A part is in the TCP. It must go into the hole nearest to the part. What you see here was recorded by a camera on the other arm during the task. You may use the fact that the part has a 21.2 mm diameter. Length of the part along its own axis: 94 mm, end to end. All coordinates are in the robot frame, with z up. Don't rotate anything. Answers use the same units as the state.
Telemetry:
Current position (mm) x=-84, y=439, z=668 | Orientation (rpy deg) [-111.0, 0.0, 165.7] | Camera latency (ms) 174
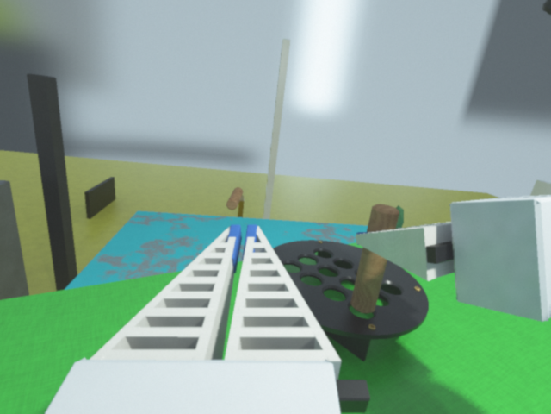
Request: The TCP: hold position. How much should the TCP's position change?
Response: x=0, y=0, z=0
